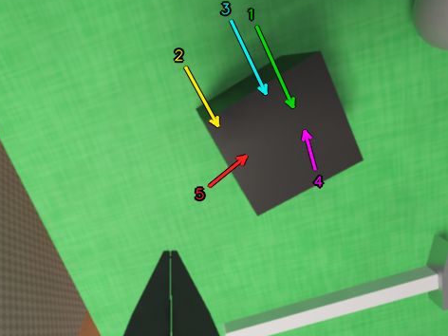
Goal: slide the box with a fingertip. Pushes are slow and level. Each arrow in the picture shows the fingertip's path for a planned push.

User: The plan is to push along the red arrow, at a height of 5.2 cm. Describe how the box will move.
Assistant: It slides along with almost no turn.
